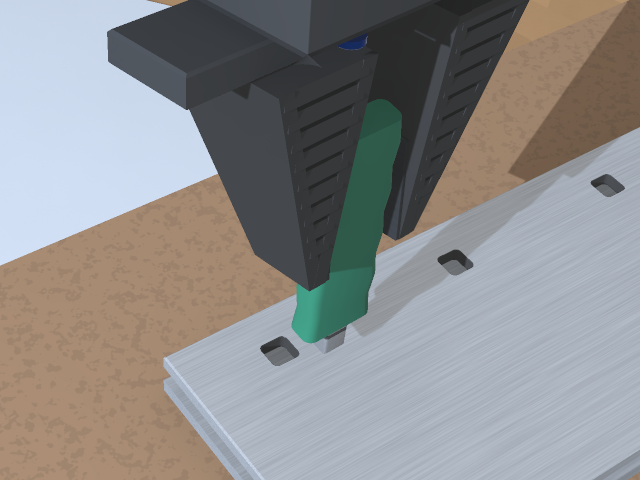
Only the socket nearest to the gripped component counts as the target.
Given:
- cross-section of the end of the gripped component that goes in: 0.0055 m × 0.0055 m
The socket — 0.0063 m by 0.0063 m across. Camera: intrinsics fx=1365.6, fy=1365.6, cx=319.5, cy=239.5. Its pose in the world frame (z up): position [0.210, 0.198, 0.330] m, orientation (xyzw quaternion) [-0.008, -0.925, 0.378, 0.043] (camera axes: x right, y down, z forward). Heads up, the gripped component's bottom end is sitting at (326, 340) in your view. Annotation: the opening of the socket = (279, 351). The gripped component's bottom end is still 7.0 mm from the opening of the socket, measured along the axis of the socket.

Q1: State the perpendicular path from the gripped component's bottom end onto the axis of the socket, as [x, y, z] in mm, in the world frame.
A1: [8.9, -2.9, 0.0]

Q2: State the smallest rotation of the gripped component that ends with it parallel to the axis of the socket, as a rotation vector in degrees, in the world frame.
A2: [3, 1, 0]

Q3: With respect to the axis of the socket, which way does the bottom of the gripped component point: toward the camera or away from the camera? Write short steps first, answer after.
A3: If it were straight, the gripped component would be seen about 41° from end-on
It's seen about 38° from end-on
Its rear end leans 41 - 38 = 3° toward the camera, so its bottom points away from the camera
Answer: Away

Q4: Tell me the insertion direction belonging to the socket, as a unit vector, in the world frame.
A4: [0.00, 0.00, -1.00]

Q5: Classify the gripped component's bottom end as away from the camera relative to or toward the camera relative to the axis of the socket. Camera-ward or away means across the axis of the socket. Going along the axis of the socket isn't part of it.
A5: Toward

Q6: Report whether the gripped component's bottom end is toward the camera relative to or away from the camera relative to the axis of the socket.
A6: Toward

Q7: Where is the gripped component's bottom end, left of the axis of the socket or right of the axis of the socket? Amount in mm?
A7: Right, 9.2 mm

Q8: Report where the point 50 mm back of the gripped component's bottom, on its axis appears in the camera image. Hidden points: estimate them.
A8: (354, 166)

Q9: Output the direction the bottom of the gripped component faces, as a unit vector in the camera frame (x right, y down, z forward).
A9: [-0.09, 0.66, 0.74]

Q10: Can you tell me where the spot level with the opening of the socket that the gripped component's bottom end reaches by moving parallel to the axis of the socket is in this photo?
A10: (323, 362)
